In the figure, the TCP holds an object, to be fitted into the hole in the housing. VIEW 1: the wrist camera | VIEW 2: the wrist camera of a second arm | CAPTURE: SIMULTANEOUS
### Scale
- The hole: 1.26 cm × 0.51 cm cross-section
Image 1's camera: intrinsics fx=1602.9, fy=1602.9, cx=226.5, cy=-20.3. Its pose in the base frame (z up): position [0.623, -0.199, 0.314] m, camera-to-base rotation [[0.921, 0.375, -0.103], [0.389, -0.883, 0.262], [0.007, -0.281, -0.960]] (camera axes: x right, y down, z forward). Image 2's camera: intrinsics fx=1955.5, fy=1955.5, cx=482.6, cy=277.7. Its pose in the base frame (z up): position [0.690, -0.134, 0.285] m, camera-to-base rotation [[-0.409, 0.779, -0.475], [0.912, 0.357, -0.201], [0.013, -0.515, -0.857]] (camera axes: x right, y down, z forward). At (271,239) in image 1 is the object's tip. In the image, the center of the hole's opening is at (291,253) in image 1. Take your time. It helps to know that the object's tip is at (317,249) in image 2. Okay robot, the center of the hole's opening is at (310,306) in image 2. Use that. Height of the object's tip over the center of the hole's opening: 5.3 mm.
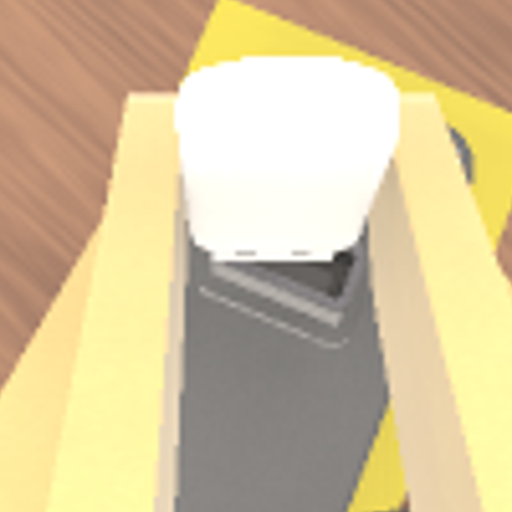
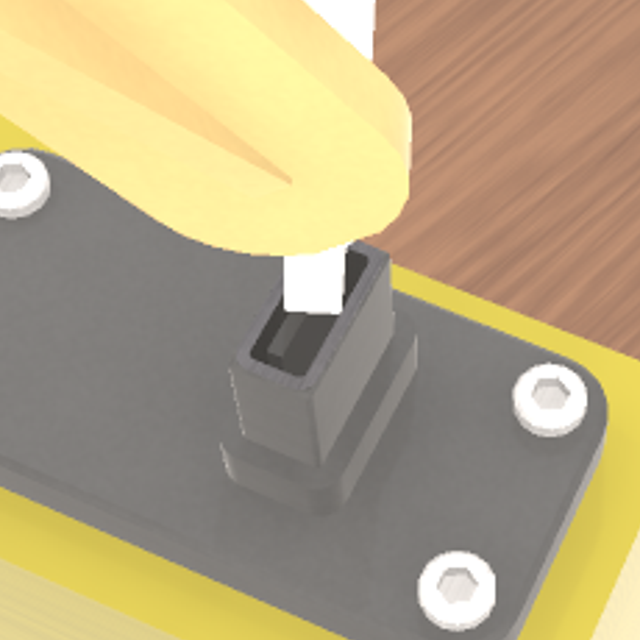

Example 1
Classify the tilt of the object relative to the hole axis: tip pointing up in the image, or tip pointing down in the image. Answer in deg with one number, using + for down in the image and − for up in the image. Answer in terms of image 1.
4

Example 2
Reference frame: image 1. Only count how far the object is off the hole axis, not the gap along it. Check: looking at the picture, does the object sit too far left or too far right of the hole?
Too far left

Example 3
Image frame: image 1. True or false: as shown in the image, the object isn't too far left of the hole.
False

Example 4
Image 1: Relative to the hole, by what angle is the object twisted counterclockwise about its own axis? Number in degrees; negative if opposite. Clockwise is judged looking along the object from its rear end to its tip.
23

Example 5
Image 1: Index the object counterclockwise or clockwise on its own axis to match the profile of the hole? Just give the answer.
clockwise
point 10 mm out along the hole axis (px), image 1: (296,241)
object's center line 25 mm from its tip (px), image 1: (279,183)
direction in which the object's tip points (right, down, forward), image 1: [0.00, 0.34, 0.94]
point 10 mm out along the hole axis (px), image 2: (302,241)
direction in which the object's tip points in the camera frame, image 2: [-0.08, 0.52, 0.85]
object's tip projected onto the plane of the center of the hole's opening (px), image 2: (321,283)
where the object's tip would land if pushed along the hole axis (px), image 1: (269,246)

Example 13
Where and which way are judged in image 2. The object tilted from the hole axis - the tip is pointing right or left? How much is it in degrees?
4° left

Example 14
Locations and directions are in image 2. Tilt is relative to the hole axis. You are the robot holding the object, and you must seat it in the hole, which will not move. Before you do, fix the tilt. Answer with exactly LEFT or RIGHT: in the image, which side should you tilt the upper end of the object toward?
LEFT
